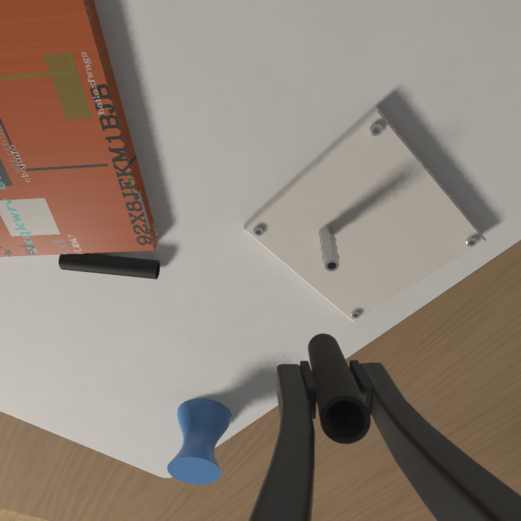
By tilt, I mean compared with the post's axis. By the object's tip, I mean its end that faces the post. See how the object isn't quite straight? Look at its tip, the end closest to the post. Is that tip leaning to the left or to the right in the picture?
Left

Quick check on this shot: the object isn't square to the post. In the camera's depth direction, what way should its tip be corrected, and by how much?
Toward the camera, 31°

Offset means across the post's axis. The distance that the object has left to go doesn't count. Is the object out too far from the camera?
No

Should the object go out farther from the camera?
Yes

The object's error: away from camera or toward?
Toward the camera.

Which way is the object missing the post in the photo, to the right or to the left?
It's missing it to the left.

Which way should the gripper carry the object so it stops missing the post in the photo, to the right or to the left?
It should carry it to the right.

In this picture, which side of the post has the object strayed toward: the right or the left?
It has strayed toward the left.
